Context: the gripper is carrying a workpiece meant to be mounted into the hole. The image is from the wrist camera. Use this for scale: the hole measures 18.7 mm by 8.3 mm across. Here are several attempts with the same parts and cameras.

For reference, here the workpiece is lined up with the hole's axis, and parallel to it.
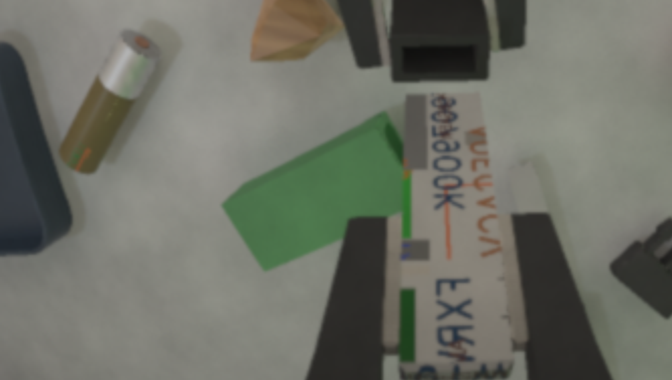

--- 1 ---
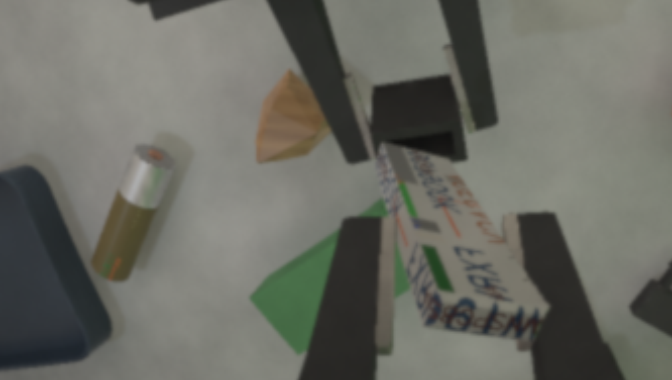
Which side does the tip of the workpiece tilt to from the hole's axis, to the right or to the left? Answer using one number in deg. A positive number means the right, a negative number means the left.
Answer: -8.0
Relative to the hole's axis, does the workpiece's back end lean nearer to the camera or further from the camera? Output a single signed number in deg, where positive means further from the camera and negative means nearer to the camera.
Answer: -17.5
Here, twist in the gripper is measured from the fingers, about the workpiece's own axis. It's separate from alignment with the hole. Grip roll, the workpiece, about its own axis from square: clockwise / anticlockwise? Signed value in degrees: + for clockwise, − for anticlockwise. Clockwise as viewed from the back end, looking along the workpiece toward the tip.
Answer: +19.4
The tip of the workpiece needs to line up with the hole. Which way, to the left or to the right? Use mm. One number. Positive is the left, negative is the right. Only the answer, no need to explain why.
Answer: -2.3
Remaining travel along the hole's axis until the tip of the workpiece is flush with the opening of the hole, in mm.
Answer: 19.1 mm

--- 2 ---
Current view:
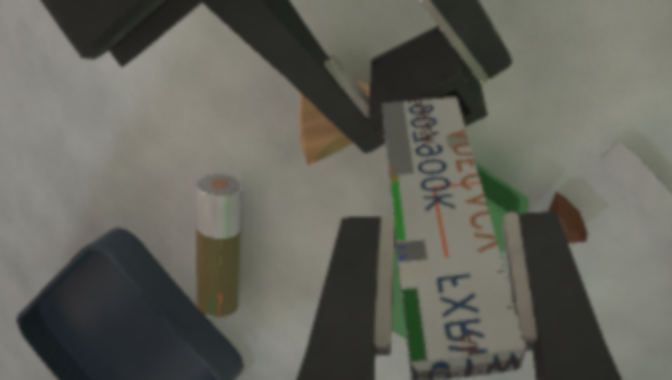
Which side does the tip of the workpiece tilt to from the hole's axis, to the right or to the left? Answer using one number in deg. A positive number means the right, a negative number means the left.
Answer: -3.8
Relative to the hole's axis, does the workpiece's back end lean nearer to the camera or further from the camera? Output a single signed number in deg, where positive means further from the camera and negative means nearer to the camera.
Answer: -1.6
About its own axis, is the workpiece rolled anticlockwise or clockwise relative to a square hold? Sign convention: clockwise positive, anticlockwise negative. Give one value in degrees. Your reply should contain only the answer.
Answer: -0.2
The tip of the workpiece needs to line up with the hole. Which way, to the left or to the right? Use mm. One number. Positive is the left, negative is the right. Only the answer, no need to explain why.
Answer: -1.9
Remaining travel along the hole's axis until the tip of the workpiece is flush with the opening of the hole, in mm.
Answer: 1.8 mm

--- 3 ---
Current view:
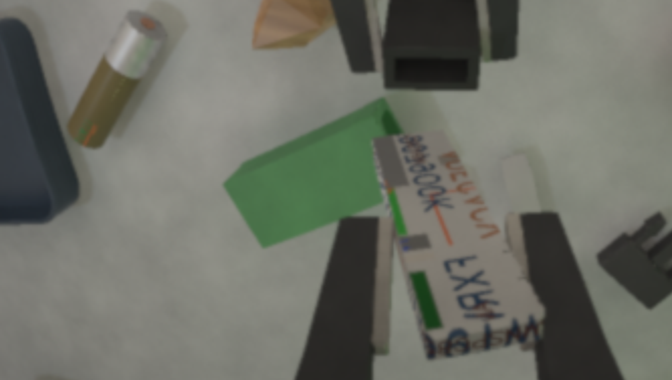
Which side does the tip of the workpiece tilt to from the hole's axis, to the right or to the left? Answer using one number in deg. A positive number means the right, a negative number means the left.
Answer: -11.4
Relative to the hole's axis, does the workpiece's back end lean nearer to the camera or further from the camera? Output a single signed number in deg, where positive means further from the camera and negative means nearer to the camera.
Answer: -22.2
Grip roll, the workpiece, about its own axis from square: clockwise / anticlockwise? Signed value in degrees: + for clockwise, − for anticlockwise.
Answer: -1.7
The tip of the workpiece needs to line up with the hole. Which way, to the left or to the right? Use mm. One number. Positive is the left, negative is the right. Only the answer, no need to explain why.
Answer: -4.8
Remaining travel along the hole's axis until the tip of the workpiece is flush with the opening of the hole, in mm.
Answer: 21.3 mm

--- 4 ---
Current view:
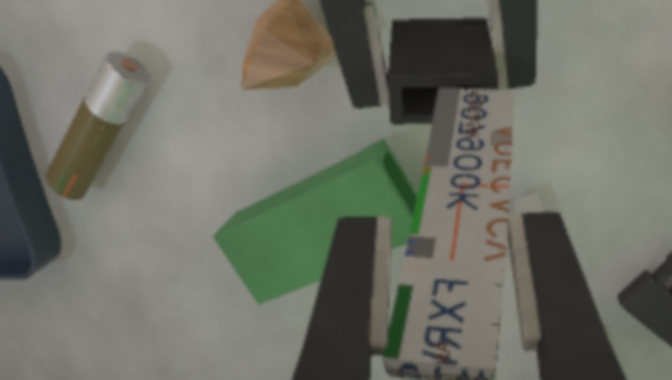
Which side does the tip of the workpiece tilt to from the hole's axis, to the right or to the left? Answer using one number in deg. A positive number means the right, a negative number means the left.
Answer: +9.0
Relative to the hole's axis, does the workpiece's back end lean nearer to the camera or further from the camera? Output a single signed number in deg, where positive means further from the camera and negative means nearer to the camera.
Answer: +1.4
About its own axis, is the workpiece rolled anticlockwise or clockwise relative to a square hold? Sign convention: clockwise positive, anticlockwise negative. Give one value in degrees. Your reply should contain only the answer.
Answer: -2.2
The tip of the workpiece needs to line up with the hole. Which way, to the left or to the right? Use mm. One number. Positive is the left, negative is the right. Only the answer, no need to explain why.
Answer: +7.7
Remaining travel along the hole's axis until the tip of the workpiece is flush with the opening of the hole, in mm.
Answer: 1.7 mm
